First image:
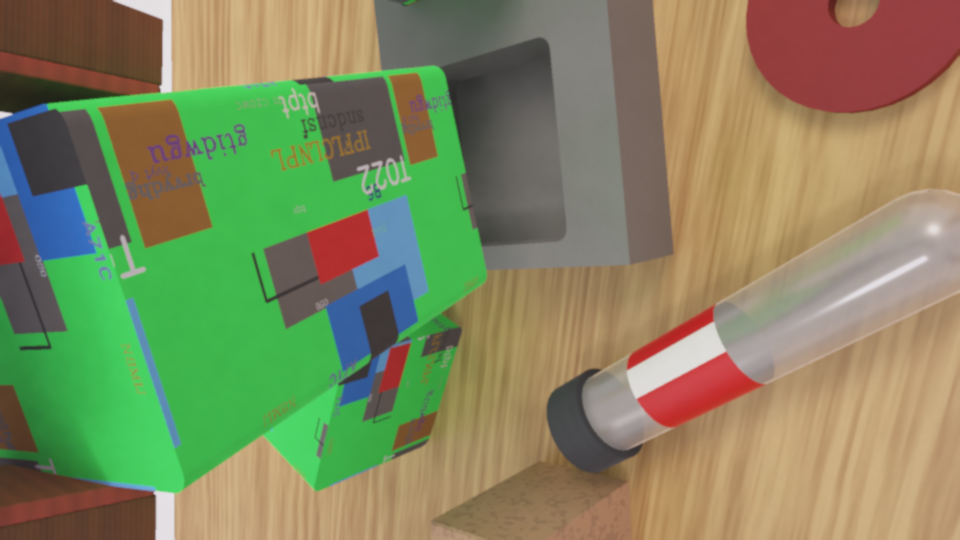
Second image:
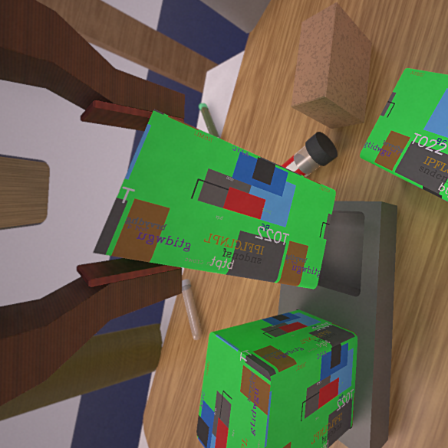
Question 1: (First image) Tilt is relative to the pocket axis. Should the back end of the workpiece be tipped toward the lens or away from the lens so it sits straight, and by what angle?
Away from the lens, 13.3°
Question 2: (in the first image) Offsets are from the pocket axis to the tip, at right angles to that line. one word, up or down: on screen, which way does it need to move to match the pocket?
up
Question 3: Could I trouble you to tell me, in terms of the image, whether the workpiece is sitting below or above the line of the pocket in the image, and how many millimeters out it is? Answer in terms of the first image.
Below, 8.2 mm
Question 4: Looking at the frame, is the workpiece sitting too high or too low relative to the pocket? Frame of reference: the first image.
Too low
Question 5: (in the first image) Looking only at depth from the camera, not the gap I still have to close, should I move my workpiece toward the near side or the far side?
Toward the near side.
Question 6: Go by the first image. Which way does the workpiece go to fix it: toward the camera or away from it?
Toward the camera, 2.7 mm.
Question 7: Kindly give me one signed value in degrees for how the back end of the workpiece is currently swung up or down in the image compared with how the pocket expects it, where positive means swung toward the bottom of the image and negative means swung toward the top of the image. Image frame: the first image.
+9.1°
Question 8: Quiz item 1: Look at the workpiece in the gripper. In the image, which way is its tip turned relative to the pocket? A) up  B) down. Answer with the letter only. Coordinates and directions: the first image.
A
